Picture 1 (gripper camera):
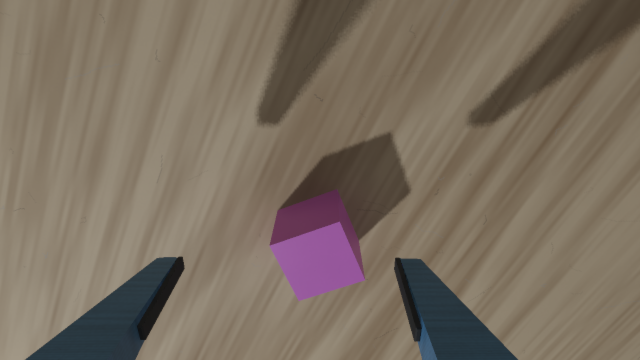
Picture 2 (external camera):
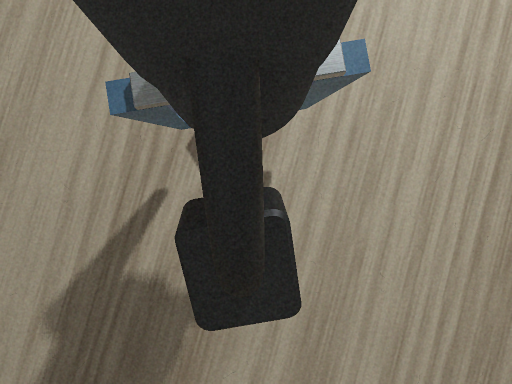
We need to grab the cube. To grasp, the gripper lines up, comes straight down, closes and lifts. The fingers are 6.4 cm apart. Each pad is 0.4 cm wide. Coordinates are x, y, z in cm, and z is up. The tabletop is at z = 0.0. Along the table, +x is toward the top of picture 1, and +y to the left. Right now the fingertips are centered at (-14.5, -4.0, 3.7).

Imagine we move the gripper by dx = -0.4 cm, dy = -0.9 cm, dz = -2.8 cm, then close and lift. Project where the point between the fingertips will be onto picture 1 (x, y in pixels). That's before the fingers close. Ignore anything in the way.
(320, 227)

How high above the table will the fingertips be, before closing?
1.0 cm

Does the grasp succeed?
Yes.
